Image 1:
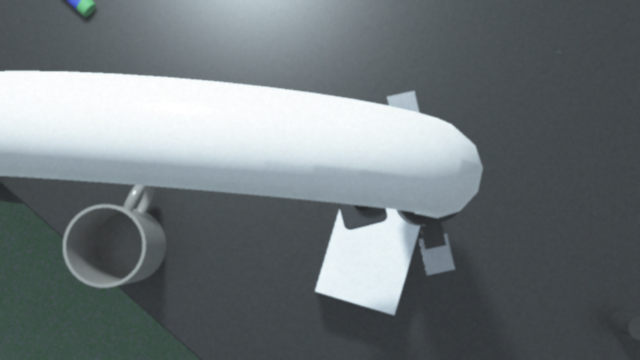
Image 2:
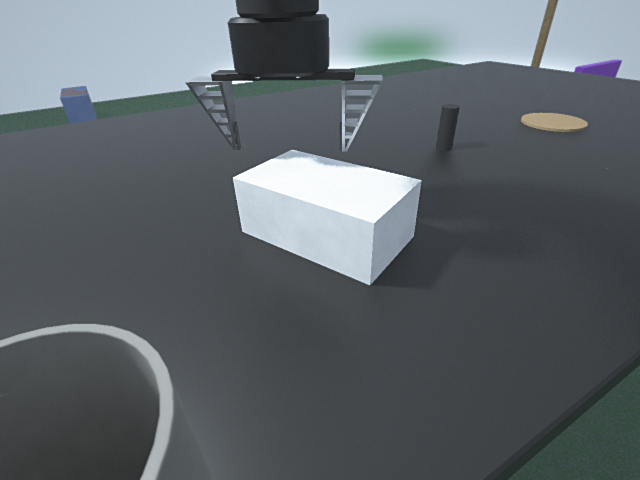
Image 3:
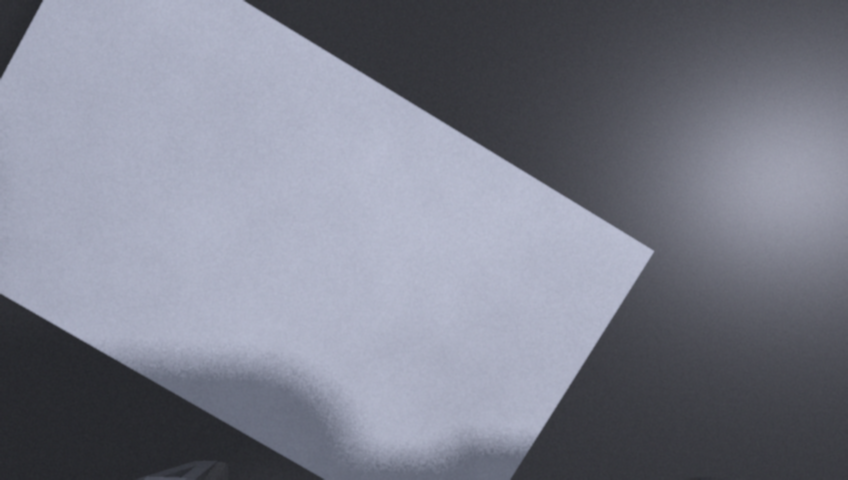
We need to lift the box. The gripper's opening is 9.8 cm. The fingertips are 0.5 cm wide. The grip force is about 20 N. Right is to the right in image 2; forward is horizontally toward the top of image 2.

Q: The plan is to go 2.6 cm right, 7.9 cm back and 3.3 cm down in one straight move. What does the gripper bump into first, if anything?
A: The box
